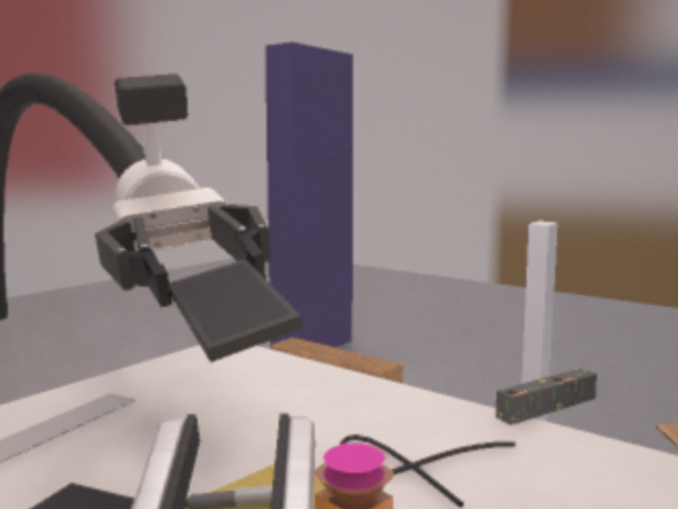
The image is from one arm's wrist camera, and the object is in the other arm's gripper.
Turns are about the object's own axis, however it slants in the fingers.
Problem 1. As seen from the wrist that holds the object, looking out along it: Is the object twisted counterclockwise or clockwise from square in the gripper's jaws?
Clockwise
